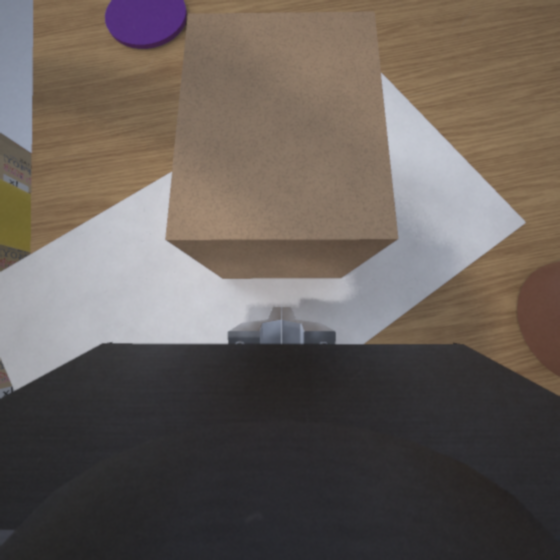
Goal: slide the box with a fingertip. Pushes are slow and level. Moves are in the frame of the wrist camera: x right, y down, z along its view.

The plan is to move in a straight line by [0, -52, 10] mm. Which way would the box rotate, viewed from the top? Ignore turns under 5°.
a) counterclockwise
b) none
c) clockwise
b

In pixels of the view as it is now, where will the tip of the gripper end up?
[281, 247]

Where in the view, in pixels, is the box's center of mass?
[281, 175]

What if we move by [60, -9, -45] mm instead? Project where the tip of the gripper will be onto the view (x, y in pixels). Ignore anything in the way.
[418, 325]

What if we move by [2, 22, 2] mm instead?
[285, 357]
